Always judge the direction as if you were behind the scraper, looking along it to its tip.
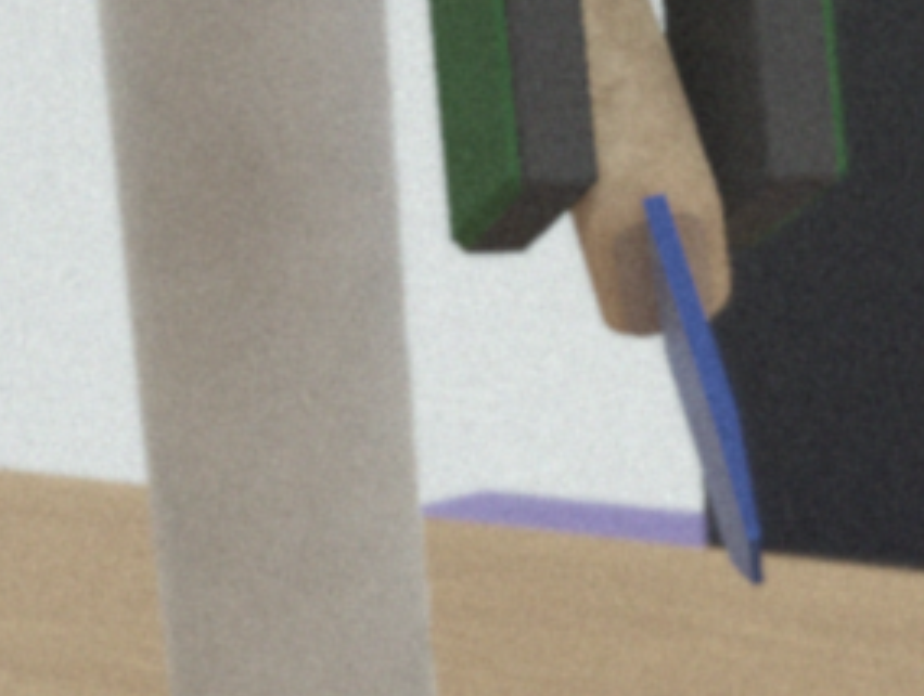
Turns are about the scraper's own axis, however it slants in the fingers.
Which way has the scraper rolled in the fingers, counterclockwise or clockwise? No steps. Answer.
clockwise
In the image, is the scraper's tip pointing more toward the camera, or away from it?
toward
